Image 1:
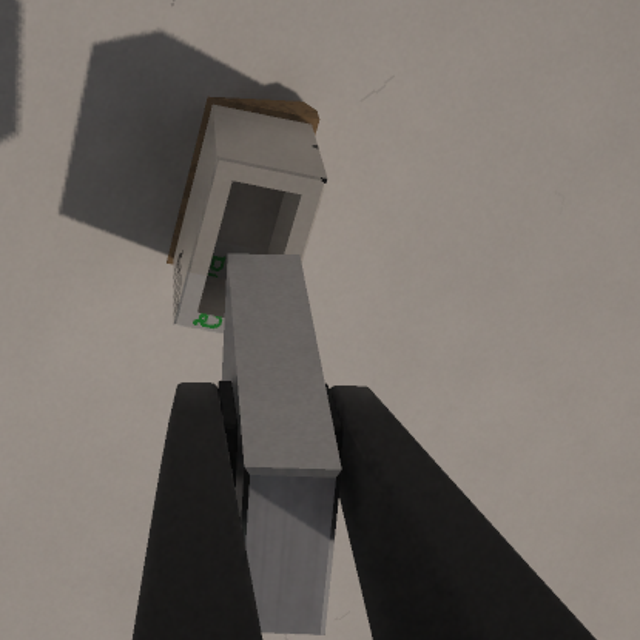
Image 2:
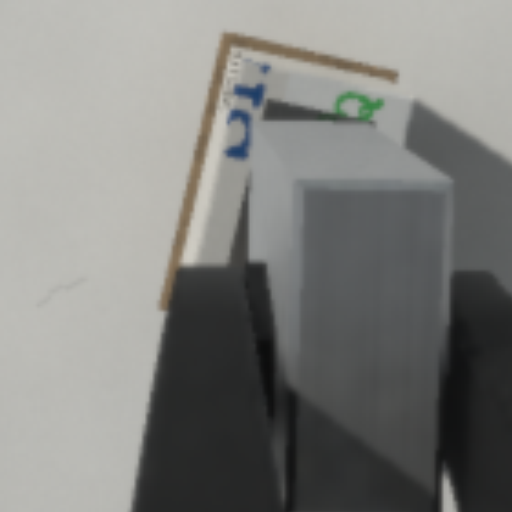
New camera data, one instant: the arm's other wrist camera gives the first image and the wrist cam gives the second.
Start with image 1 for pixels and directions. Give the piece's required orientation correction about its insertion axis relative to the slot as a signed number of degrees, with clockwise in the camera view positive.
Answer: 11.6°
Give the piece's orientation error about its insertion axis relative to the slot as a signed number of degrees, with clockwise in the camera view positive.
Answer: -11.6°
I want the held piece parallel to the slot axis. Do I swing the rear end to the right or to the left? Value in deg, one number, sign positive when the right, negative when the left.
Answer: 0.3
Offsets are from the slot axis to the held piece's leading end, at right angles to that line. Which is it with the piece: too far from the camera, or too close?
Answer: Too far from the camera, 1 mm.
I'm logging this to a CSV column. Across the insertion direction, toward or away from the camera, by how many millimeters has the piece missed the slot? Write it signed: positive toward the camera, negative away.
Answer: -1
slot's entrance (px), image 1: (248, 255)
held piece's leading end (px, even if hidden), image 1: (259, 322)
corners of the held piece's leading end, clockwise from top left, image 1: (231, 255), (294, 256), (285, 386), (225, 385)
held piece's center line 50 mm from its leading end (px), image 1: (282, 521)
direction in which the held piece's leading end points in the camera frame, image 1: [0.09, -0.48, 0.87]
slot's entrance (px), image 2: (293, 224)
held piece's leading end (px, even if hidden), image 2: (304, 245)
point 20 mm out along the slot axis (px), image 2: (308, 252)
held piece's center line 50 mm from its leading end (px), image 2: (358, 337)
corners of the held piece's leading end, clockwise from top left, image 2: (257, 126), (358, 128), (351, 363), (251, 361)
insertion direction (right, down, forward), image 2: [0.09, -0.13, 0.99]
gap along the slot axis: 23 mm
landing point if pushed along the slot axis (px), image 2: (288, 214)
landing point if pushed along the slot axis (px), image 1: (251, 260)
